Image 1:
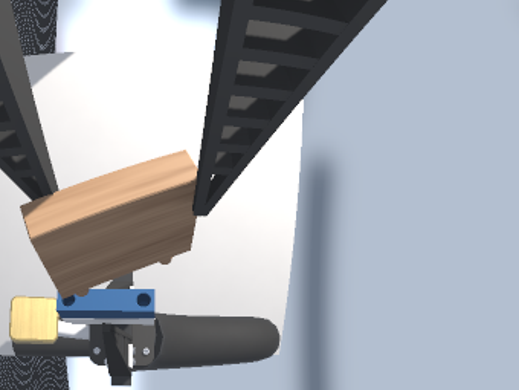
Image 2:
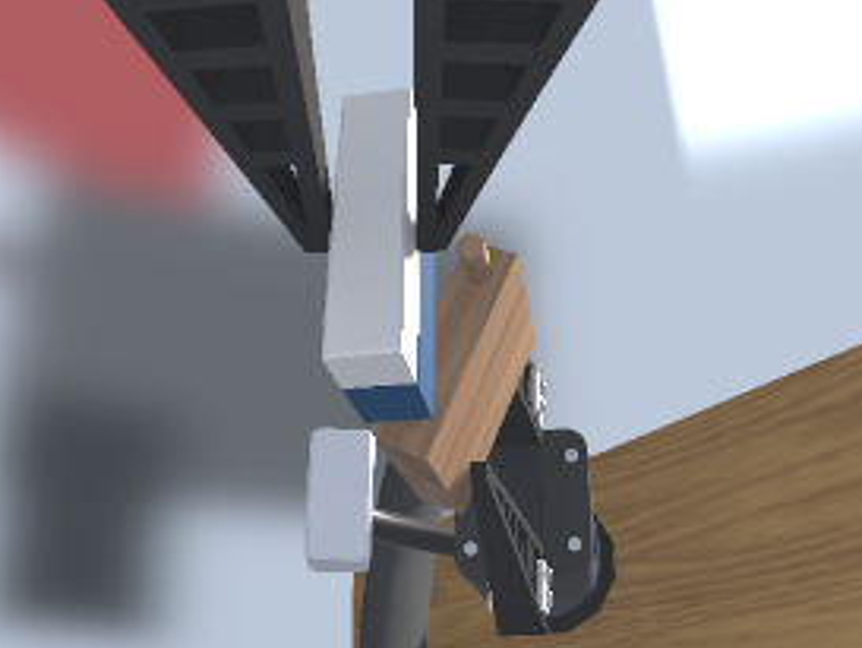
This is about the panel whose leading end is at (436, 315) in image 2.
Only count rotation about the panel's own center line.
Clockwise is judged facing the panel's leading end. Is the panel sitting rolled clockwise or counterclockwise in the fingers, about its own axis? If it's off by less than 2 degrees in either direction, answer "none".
clockwise
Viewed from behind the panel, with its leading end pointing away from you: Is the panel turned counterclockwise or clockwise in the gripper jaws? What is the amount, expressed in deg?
counterclockwise, 22.8 degrees
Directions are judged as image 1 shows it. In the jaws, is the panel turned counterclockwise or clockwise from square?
counterclockwise
